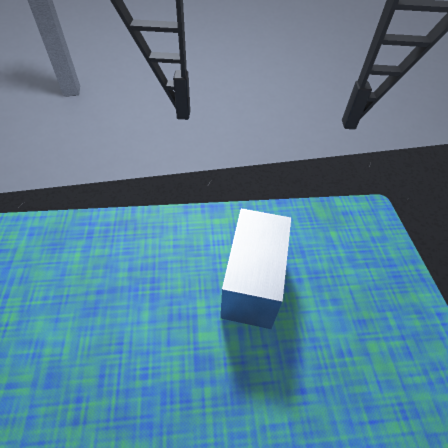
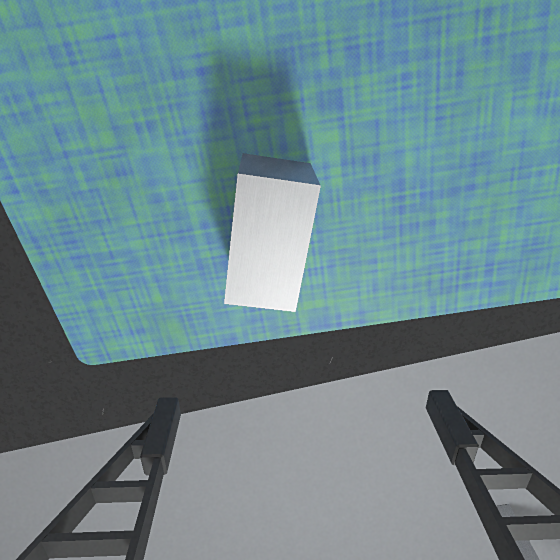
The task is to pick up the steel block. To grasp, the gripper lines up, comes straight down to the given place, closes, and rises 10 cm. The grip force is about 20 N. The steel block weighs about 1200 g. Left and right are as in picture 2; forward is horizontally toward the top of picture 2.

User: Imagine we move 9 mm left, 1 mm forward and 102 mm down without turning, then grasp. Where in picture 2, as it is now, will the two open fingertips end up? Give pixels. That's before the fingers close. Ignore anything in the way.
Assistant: [198, 260] and [342, 257]

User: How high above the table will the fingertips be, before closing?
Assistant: 58 mm

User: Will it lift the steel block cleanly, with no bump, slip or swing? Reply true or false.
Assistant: false
